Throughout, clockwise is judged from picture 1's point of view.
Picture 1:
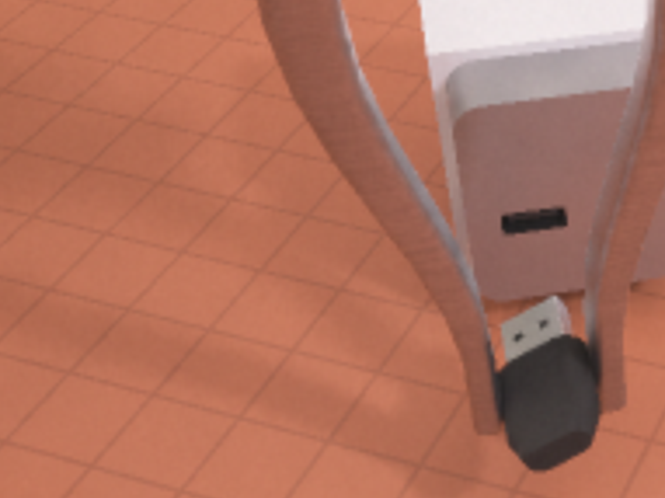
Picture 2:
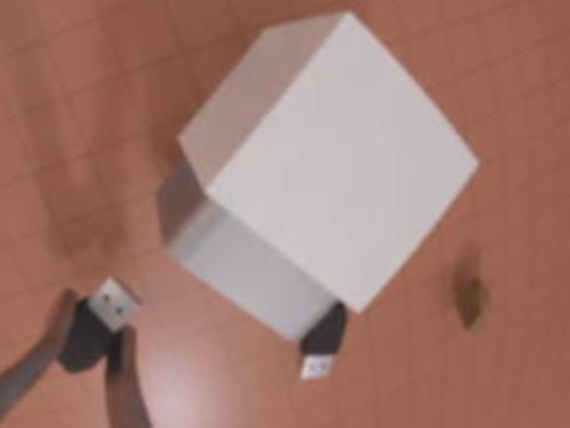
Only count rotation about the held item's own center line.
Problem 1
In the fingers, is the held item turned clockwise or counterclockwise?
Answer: counterclockwise
